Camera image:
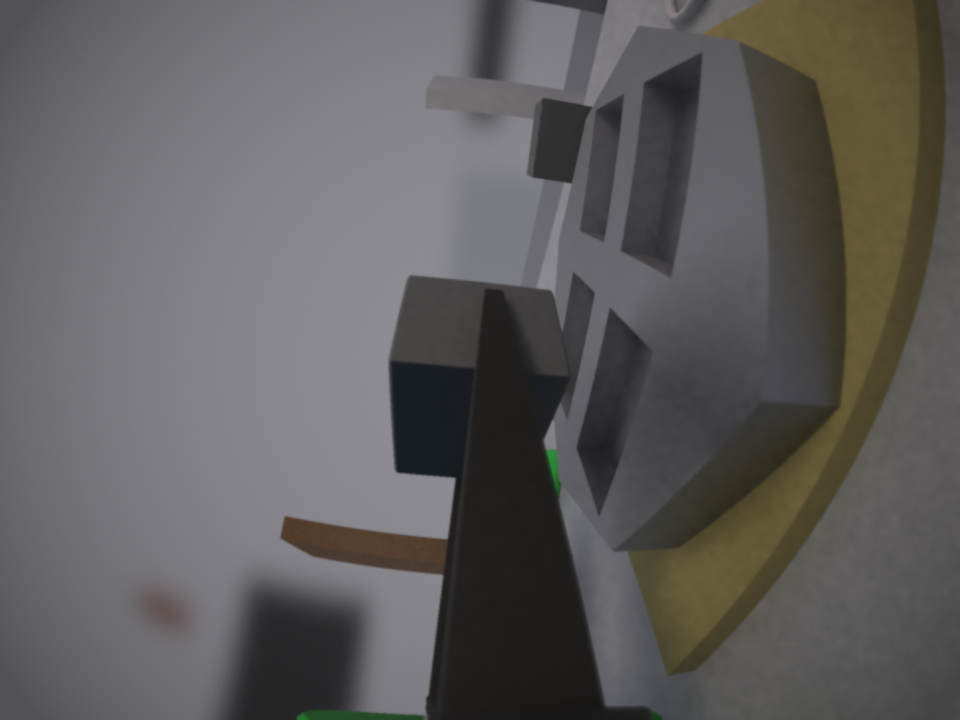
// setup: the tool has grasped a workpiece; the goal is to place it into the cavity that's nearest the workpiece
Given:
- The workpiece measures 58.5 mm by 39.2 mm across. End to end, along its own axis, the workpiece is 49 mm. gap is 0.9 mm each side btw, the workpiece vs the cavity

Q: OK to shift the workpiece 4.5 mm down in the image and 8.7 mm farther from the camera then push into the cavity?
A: No. That move goes the wrong way. Tilt the workpiece's back end 3° farther from the camera, pivoting on its leading end. Turn it 21° counterclockwise, as seen from its back end. Move the workpiece 4.5 mm down in the image and 8.7 mm closer to the camera. Then push it straight in.
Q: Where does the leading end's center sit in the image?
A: [540, 391]
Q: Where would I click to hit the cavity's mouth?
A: [607, 410]
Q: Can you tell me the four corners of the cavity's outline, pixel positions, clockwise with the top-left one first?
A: [609, 307], [653, 351], [599, 517], [576, 447]
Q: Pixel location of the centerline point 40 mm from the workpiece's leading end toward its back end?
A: [424, 382]
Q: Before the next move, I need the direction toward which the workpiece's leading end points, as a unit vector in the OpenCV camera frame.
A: [0.99, 0.09, 0.09]
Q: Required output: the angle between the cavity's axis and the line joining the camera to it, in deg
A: 69°
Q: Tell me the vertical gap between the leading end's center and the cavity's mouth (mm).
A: 22.1 mm
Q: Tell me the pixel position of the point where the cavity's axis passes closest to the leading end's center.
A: [544, 405]
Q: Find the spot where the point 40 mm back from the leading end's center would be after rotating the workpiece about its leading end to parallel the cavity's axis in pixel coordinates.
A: [424, 381]
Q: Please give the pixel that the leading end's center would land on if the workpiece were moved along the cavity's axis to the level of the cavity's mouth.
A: [599, 396]
